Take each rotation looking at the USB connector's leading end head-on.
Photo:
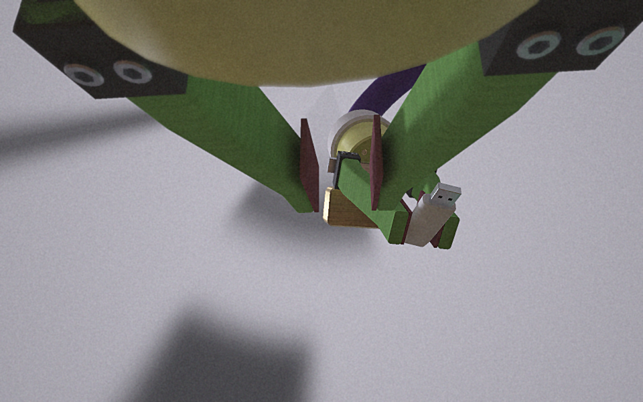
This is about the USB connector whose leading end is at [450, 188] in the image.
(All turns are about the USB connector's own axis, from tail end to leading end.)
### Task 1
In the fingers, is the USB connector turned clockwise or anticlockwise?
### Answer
clockwise
